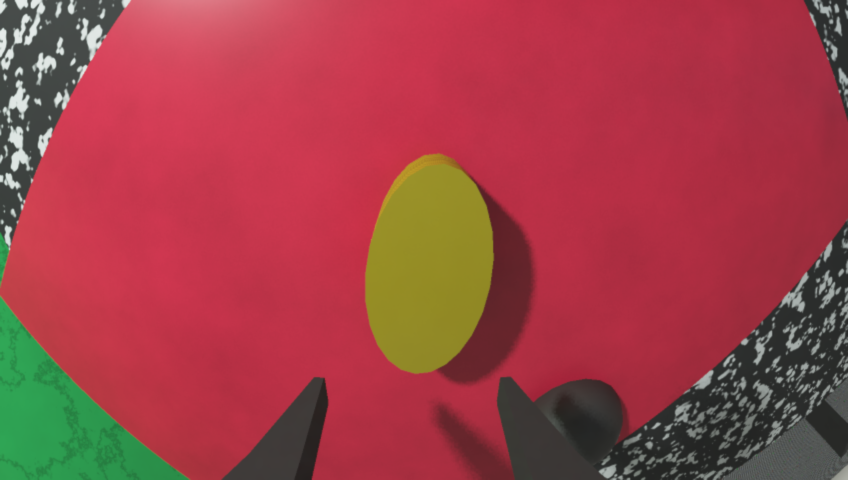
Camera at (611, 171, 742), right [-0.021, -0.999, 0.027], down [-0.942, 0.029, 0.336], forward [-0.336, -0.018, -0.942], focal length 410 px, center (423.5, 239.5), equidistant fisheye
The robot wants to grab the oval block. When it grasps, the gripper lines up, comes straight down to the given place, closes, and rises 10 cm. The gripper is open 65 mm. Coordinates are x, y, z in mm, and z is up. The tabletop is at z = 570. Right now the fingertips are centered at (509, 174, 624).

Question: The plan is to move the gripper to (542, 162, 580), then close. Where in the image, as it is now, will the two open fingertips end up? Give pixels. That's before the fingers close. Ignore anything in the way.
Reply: (362, 263) and (511, 263)

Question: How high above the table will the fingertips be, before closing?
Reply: 10 mm

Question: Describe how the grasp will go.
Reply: It's held firmly, and lifts cleanly.

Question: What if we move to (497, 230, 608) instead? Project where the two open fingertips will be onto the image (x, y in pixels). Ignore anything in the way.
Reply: (219, 381) and (358, 391)

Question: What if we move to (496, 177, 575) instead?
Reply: (341, 346) and (473, 346)

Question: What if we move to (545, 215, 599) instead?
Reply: (231, 277) and (386, 279)

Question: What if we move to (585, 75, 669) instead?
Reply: (696, 227) and (835, 231)

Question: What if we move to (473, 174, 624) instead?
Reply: (339, 450) and (491, 450)

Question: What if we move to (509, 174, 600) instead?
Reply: (336, 354) and (488, 353)
